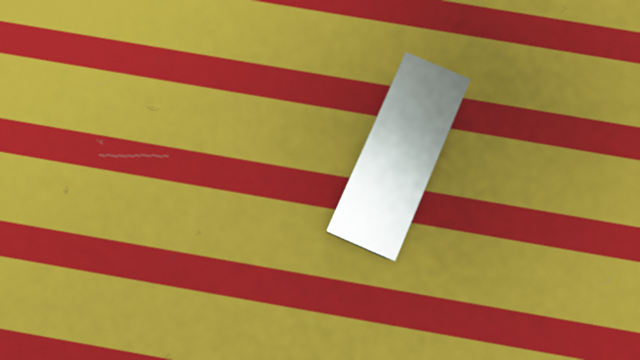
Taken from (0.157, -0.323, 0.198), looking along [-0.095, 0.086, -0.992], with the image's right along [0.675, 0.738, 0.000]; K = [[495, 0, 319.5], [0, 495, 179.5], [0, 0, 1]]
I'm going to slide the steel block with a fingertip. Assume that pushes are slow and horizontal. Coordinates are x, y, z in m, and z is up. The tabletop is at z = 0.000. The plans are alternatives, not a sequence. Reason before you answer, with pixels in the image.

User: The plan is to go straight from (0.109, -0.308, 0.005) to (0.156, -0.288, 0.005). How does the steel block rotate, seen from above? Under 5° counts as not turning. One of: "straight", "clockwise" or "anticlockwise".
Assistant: Center of mass: (395, 159)
Path: (266, 128) to (384, 180)
Looking along the push, its line passes 0.008 m right of the center of mass.
Pushing on the right turns it counterclockwise.
Answer: anticlockwise

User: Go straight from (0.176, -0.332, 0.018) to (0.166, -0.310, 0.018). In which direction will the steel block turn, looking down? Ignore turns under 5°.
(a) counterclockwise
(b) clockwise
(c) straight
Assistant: Center of mass: (395, 159)
Path: (336, 300) to (364, 236)
The line of the push goes through the center of mass.
That leaves almost no lever to turn it.
Answer: c

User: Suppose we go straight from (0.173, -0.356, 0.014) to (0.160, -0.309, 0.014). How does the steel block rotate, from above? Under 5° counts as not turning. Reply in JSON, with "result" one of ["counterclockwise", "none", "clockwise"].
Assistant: Center of mass: (395, 159)
Path: (283, 337) to (354, 225)
The line of the push goes through the center of mass.
That leaves almost no lever to turn it.
Answer: {"result": "none"}
